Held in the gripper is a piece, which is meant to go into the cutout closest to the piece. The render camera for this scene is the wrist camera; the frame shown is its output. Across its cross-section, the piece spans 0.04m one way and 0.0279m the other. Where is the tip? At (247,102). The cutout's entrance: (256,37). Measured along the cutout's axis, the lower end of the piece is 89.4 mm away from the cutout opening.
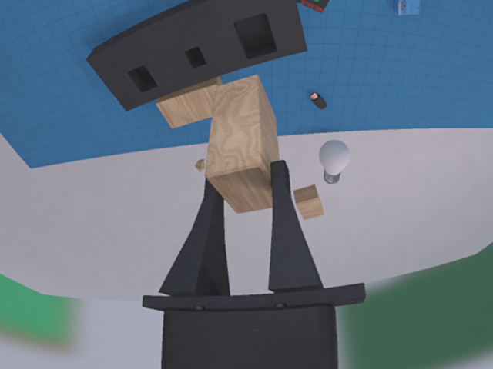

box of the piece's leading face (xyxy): [217, 75, 274, 126]
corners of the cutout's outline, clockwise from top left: (233,23), (265,13), (277,51), (247,60)
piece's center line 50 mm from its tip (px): (247,162)
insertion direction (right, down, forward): [-0.07, -0.82, 0.57]
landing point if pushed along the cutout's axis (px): (240,44)
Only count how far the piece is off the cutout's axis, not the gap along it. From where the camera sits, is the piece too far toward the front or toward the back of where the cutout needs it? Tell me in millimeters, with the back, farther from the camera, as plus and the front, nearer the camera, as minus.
+4 mm
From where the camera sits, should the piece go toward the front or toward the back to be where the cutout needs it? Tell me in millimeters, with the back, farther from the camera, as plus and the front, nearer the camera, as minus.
-4 mm
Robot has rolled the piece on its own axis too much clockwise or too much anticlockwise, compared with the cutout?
anticlockwise
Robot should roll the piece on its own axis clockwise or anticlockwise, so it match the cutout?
clockwise
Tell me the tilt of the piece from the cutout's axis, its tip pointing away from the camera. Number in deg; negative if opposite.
-1
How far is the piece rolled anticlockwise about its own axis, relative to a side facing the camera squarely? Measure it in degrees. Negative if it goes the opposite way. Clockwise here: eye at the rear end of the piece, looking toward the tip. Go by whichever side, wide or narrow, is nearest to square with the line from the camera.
20
